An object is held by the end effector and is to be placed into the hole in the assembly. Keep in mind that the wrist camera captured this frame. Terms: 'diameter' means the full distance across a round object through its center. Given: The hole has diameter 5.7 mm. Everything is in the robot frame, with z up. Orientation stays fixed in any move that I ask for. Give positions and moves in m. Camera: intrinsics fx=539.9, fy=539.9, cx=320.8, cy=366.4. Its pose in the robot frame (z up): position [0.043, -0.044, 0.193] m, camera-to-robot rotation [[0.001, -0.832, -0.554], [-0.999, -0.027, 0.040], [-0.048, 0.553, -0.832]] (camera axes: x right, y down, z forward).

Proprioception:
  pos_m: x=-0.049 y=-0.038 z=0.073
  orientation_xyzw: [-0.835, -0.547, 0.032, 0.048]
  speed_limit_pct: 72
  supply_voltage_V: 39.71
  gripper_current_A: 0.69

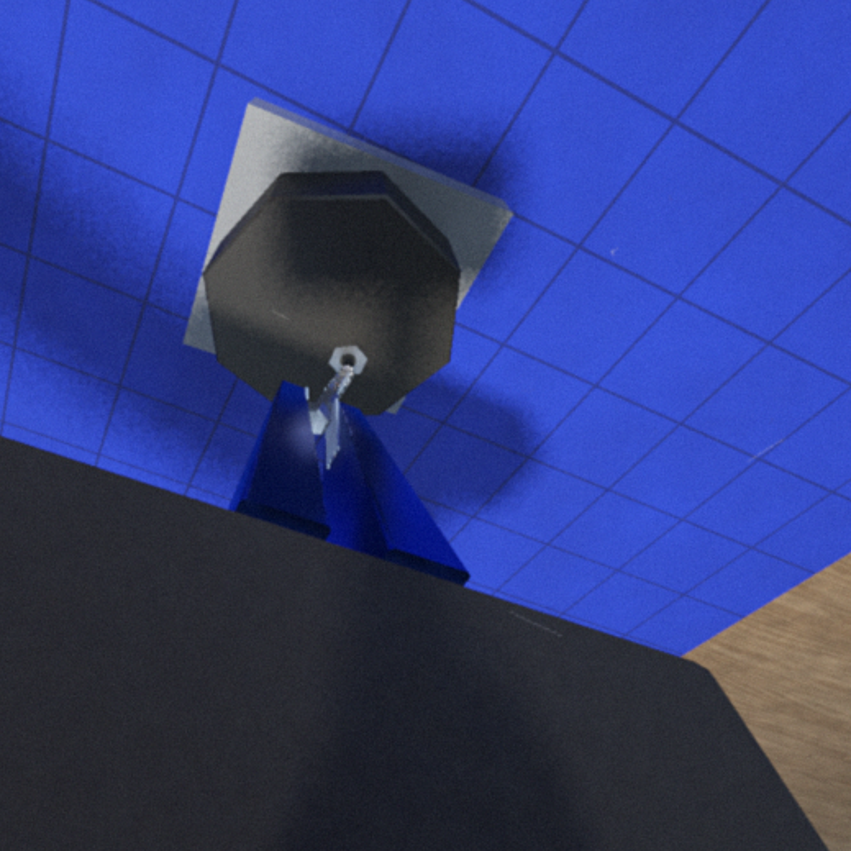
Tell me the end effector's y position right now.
-0.038 m

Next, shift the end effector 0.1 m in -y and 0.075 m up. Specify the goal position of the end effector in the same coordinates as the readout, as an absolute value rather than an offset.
x=-0.049 y=-0.138 z=0.148
